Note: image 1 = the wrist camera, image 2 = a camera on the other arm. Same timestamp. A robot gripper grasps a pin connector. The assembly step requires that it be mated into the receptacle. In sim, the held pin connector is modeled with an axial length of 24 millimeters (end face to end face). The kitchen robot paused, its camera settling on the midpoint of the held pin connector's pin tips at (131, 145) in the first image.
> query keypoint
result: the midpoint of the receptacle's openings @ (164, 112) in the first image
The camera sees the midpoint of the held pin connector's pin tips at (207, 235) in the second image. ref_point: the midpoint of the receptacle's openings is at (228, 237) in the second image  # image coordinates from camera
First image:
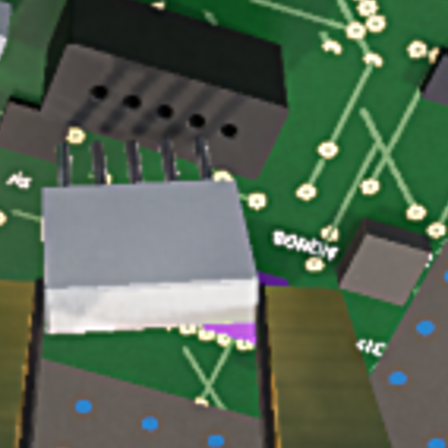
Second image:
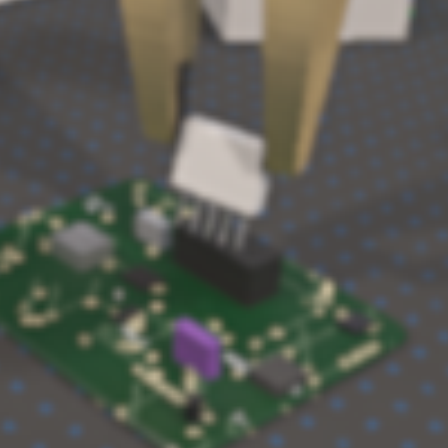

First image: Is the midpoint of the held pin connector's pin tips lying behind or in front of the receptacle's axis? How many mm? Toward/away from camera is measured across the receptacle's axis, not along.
3 mm behind
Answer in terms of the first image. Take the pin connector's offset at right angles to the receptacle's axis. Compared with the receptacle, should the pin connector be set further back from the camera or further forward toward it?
Further forward
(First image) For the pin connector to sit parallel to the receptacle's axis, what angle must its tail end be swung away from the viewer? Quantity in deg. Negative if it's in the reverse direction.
7
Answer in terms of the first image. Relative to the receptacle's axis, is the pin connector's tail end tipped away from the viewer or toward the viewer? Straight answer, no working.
toward
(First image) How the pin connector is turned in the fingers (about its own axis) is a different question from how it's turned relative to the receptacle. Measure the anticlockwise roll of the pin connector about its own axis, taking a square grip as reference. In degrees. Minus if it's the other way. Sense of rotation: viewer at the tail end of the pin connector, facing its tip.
0
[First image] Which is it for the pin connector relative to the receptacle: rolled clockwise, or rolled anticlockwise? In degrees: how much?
19 degrees anticlockwise
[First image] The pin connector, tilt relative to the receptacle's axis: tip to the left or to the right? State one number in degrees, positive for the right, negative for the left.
-6
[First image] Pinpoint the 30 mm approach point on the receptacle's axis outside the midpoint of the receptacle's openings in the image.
(163, 358)
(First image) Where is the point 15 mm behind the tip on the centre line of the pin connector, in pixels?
(144, 242)
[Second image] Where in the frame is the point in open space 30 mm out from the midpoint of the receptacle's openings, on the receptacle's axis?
(238, 107)
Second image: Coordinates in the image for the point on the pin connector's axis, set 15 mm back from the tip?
(222, 171)
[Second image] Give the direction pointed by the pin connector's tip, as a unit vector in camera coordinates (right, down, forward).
[-0.21, 0.89, 0.40]
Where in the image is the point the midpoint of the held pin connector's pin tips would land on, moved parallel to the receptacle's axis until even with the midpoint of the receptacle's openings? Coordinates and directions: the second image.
(207, 239)
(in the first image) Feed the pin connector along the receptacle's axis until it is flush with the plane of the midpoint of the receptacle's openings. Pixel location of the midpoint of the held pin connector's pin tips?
(131, 138)
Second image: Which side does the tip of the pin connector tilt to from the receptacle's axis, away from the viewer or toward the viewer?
toward
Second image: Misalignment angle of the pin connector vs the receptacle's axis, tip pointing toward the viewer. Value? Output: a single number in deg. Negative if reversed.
4
